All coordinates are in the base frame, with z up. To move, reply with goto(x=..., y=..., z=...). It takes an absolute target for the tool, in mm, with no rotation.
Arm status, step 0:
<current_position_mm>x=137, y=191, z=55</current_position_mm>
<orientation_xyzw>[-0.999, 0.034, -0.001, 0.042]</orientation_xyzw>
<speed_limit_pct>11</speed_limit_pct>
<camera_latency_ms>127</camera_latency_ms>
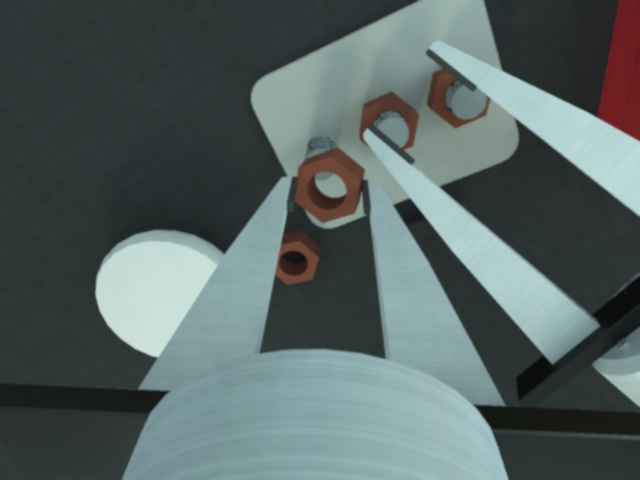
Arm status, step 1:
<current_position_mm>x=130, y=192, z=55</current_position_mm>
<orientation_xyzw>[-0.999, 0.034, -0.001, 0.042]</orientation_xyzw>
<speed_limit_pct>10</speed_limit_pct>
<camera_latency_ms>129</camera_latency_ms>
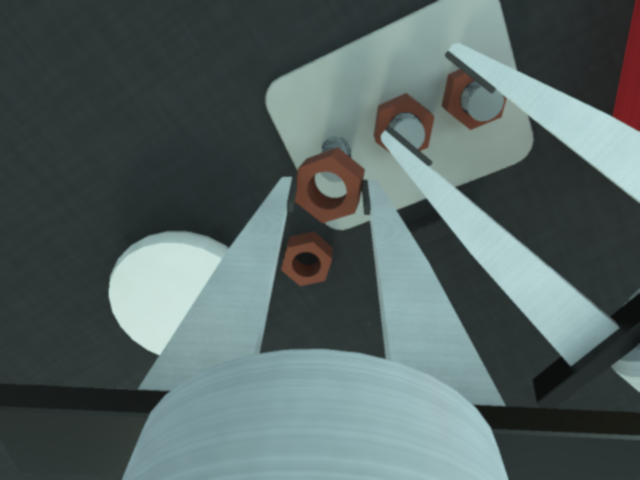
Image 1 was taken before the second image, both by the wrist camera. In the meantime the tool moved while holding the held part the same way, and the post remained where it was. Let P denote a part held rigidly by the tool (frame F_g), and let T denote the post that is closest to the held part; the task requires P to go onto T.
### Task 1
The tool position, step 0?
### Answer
x=137, y=191, z=55
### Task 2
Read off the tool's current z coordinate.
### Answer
55
